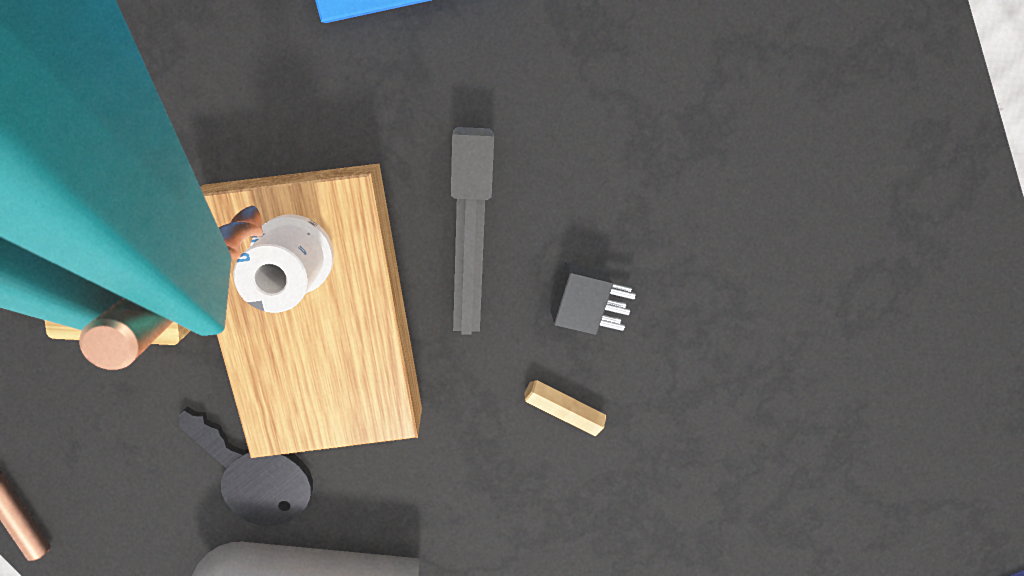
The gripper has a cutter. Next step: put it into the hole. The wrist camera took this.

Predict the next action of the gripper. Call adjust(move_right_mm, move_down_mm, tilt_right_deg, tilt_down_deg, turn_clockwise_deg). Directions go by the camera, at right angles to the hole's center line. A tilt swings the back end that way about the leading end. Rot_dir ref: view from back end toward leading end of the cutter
adjust(1.8, 14.0, -3, 0, 0)
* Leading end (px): [254, 220]
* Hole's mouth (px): [270, 279]
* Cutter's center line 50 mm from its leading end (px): [168, 294]
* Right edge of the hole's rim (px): [286, 279]
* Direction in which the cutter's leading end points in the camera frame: [-0.09, -0.31, 0.94]
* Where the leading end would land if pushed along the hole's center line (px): [254, 220]
